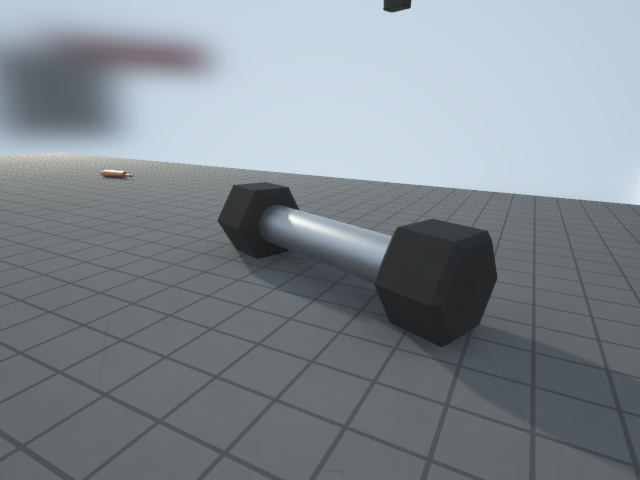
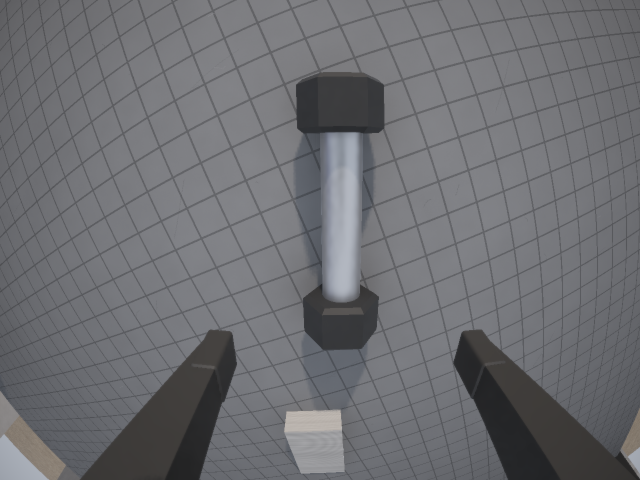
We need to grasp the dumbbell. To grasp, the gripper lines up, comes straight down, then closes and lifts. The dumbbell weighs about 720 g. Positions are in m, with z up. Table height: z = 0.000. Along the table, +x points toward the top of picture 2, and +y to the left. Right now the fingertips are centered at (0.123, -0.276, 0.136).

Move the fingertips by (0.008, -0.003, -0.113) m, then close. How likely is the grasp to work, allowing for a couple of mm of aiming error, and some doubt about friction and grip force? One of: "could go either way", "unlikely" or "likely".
could go either way

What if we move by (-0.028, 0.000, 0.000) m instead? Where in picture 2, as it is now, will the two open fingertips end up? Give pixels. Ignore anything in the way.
(247, 415) and (437, 413)

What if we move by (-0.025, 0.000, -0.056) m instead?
(269, 318) and (404, 319)

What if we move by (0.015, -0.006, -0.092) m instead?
(288, 215) and (407, 218)

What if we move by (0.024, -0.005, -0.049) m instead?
(272, 220) and (432, 223)

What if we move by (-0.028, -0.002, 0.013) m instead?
(247, 446) and (454, 440)

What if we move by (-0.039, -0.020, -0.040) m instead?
(313, 365) and (450, 360)

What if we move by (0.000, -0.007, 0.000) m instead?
(260, 350) and (478, 345)

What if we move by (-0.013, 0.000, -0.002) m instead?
(242, 378) and (446, 376)
